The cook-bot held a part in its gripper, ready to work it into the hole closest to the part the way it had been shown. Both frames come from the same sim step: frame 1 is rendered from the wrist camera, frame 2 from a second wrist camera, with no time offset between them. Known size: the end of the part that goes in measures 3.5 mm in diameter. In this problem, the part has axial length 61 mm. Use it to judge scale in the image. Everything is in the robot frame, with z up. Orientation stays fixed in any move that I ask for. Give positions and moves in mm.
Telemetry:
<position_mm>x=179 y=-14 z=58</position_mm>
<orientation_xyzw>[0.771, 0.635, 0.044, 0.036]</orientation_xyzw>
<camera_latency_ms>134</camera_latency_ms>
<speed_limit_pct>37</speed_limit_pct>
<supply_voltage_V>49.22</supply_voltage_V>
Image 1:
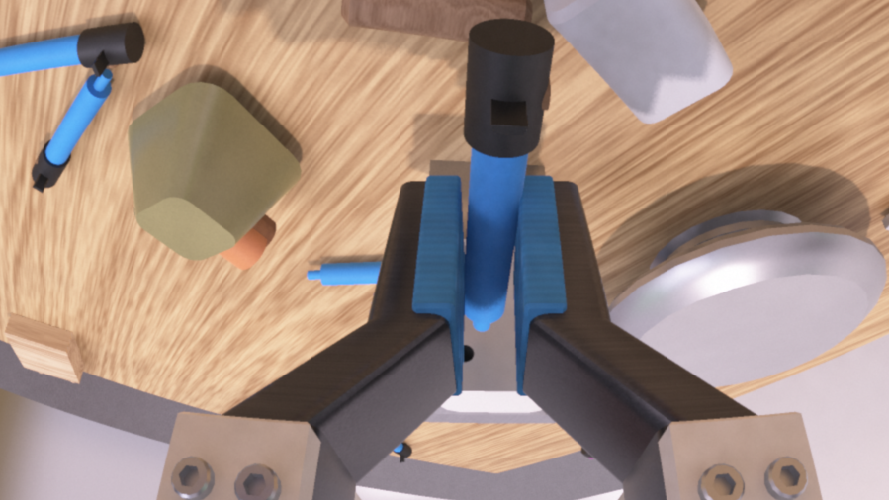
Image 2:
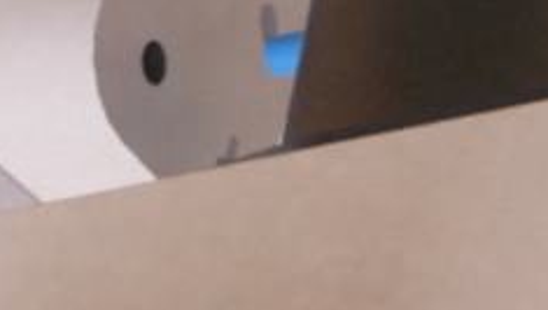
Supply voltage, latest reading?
49.22 V
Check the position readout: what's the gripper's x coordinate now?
179 mm
